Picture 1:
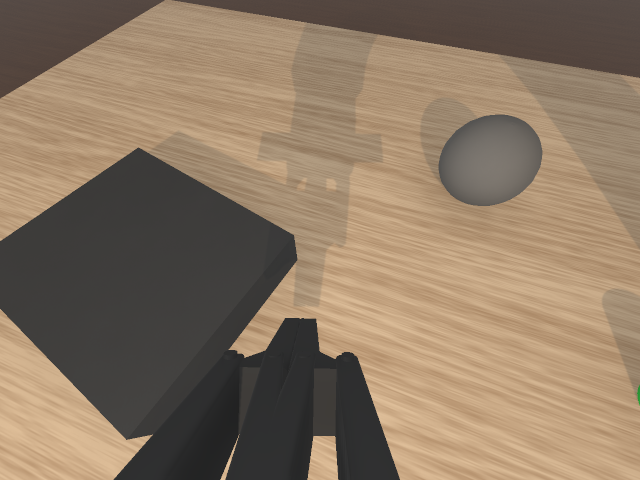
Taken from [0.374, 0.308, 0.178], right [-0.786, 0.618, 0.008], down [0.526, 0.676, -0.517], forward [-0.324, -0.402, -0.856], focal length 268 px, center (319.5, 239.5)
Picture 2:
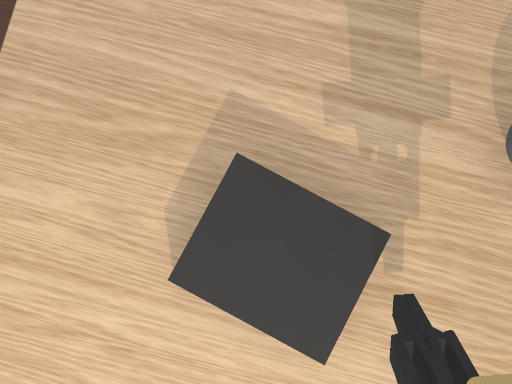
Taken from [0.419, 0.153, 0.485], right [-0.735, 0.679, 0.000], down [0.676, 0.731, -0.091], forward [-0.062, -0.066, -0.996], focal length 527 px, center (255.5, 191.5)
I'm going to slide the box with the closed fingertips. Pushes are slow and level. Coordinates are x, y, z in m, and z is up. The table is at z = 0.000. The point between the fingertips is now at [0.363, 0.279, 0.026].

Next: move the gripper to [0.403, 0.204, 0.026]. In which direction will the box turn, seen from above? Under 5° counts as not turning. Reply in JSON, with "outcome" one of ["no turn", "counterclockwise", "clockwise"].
{"outcome": "no turn"}

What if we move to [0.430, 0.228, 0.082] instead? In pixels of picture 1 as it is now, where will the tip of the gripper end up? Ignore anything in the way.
[57, 309]
